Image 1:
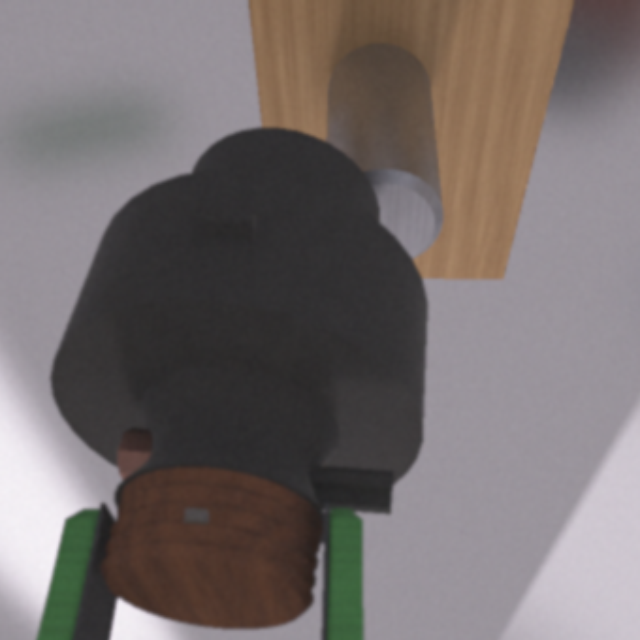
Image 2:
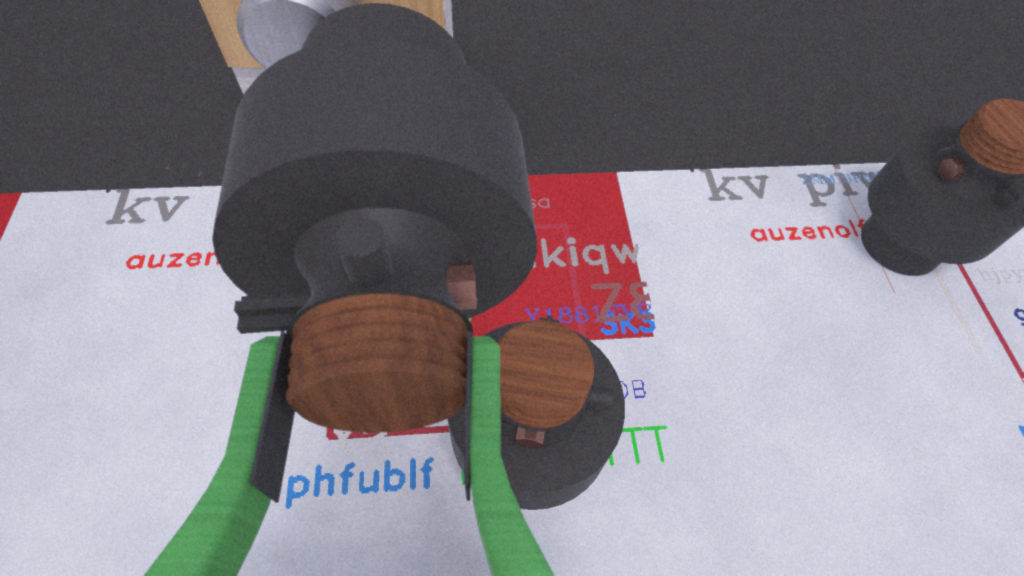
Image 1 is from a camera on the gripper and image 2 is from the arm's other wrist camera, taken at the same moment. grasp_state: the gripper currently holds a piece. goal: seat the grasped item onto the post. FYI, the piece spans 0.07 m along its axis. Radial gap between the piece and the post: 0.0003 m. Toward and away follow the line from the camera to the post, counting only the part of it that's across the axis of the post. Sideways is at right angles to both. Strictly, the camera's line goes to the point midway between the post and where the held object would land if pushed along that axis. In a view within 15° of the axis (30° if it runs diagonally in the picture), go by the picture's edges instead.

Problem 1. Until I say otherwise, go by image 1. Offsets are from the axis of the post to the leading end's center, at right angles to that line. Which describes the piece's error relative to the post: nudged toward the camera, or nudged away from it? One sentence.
It's nudged toward the camera.
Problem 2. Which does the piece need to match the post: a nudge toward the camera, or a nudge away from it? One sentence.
It needs a nudge away from the camera.
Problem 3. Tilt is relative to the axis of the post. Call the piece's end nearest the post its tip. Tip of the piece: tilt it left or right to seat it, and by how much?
Left by 4.8°
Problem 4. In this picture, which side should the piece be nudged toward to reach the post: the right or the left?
It should be nudged toward the right.
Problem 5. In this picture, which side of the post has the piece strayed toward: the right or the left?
It has strayed toward the left.
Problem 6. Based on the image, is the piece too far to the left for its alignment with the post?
Yes
